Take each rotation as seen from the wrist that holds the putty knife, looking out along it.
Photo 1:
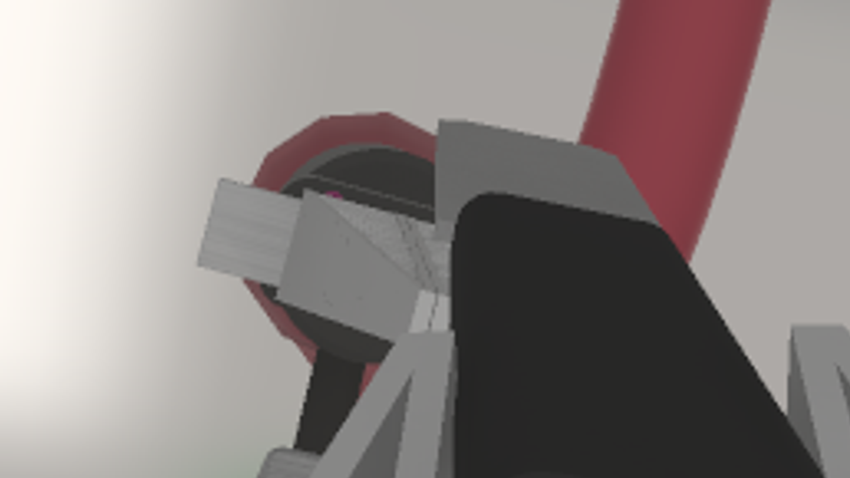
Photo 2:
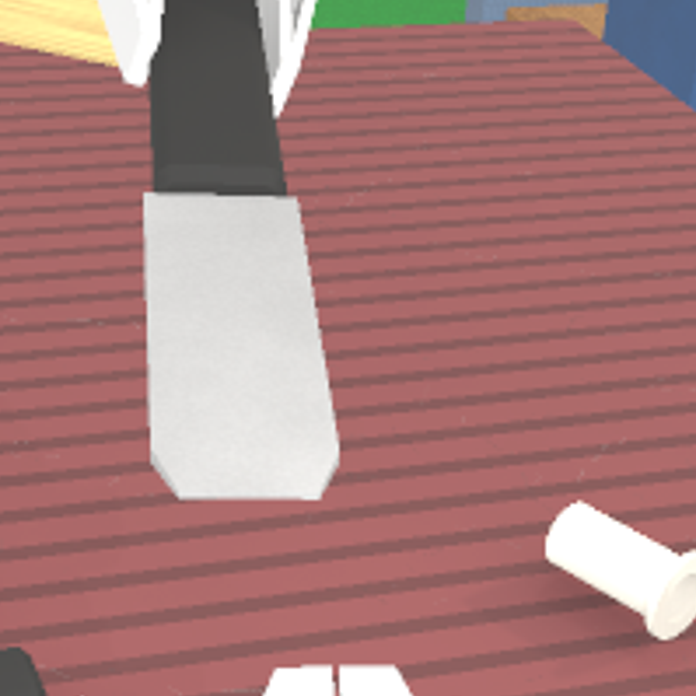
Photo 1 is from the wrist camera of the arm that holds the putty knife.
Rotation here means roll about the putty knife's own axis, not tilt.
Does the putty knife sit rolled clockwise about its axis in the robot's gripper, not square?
Yes
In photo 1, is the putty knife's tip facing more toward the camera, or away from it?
Away
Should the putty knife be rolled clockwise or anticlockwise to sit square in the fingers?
Anticlockwise
